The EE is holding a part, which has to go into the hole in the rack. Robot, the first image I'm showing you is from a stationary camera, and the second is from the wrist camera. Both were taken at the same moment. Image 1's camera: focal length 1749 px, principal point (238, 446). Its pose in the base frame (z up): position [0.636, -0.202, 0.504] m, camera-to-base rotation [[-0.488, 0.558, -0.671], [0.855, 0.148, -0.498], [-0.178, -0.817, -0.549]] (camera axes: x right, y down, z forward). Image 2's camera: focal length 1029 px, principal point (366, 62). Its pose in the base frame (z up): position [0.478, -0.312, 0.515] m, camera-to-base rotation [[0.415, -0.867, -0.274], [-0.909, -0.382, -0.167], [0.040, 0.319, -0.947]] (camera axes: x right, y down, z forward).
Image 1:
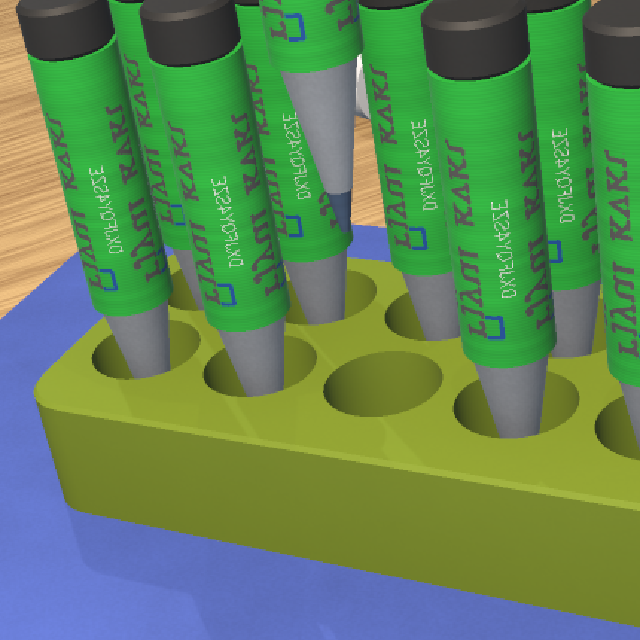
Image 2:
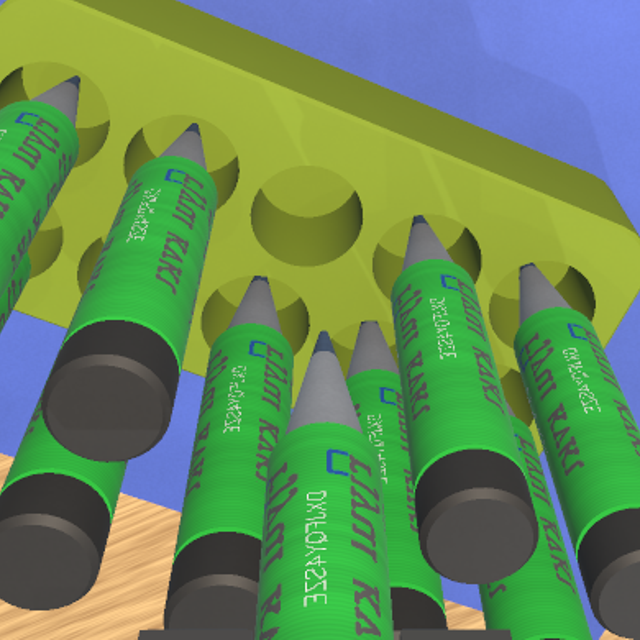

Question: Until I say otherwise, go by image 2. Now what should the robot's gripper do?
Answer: Shift the part 4 mm left and 9 mm to the near side. Then push it straight in.
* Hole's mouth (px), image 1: (382, 383)
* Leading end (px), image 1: (345, 230)
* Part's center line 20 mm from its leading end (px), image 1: (330, 134)
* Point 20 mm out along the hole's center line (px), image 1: (368, 294)
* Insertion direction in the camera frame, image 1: [0.18, 0.82, 0.55]
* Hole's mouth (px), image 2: (307, 217)
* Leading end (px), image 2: (323, 334)
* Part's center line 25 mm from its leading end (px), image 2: (323, 422)
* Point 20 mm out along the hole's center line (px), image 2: (305, 265)
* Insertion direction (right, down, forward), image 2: [-0.04, -0.32, 0.95]
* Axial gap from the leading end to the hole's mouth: 29 mm
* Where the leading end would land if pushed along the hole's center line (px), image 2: (323, 255)
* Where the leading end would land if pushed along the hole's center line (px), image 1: (367, 360)
